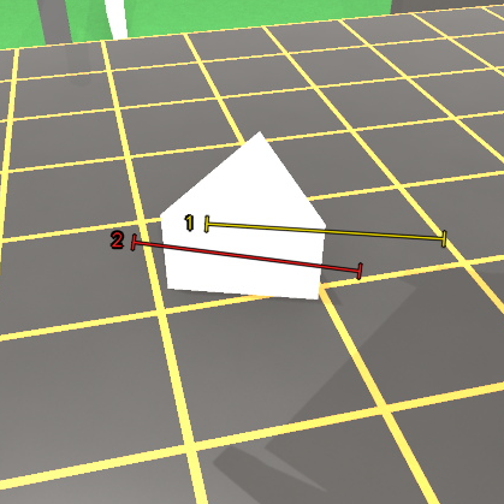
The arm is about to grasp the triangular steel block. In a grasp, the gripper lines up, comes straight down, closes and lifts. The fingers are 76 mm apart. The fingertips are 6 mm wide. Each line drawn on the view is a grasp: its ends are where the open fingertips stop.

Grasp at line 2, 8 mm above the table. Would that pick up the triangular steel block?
Yes.
